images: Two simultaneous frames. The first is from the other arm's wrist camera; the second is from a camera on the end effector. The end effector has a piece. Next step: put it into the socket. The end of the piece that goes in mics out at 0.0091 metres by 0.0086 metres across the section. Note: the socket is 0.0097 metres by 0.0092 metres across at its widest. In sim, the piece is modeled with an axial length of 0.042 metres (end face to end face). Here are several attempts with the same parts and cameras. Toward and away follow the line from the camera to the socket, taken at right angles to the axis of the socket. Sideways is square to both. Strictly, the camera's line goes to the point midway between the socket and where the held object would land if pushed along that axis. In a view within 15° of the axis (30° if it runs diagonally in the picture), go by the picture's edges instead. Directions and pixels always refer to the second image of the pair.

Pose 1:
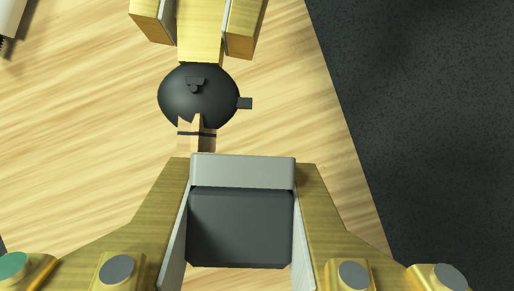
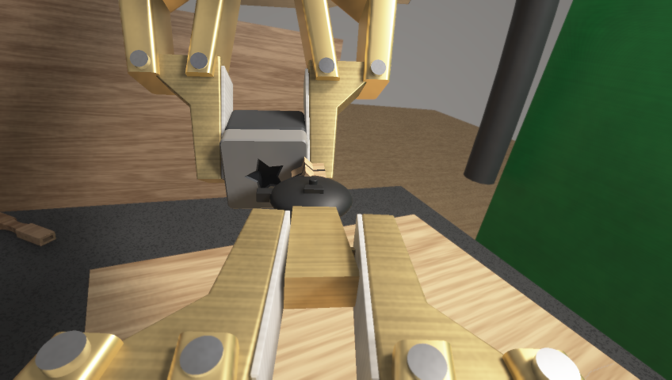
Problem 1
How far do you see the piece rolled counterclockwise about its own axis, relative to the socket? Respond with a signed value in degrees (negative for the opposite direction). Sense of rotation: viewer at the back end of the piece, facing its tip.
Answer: -2

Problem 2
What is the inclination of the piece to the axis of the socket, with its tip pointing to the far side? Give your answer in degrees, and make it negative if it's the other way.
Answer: 0

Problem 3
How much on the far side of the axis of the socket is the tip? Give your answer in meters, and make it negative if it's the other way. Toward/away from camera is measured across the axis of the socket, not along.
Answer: -0.0020

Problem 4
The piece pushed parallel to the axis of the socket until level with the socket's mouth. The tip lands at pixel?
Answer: [308, 170]

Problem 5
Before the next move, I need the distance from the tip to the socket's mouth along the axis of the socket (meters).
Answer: 0.0002 m

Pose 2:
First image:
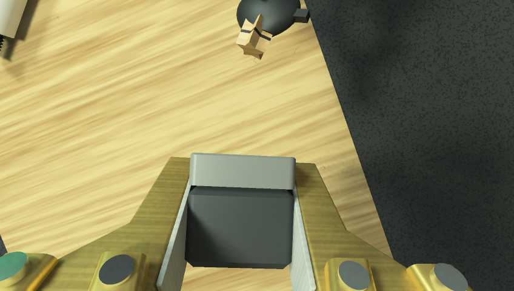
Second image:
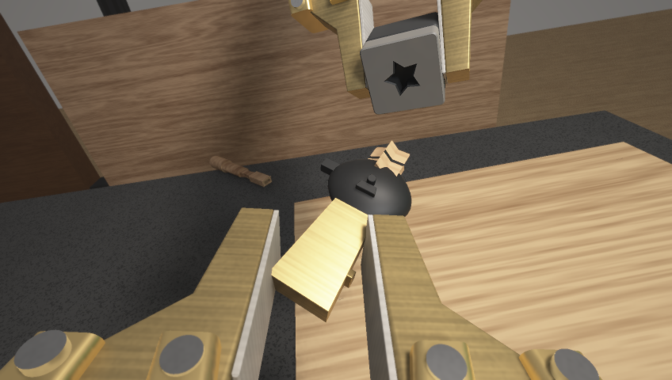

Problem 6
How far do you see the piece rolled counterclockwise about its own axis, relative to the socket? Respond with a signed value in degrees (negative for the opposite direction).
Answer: -26

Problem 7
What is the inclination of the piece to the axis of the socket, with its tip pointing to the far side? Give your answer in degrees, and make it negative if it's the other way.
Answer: -11

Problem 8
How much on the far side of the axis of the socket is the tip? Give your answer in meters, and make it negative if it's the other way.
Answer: 0.0073

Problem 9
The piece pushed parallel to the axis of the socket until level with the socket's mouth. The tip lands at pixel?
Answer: [405, 101]

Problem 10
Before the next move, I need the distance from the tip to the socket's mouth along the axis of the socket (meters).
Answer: 0.0299 m

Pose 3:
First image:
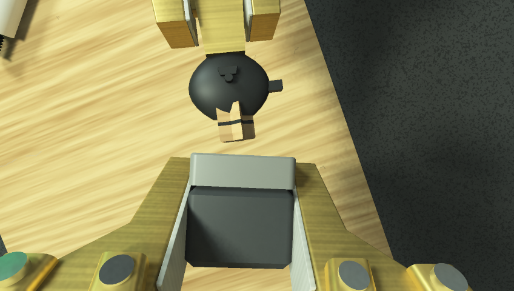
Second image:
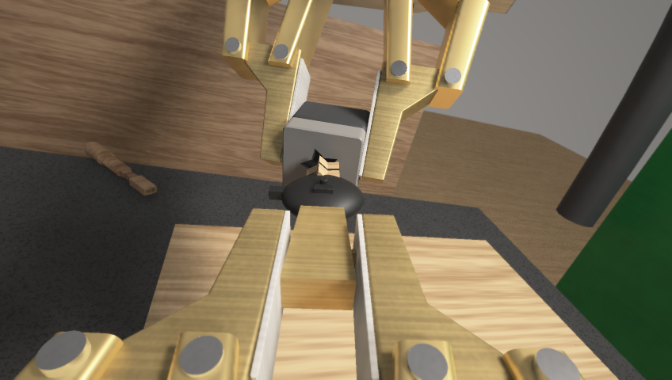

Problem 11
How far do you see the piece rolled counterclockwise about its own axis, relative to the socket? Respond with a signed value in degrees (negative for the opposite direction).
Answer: 2

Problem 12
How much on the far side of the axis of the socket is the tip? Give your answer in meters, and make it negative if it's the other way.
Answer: -0.0018

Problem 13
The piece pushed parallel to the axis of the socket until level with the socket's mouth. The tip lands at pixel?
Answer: [326, 164]

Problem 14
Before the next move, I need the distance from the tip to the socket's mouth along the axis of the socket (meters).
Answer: 0.0034 m
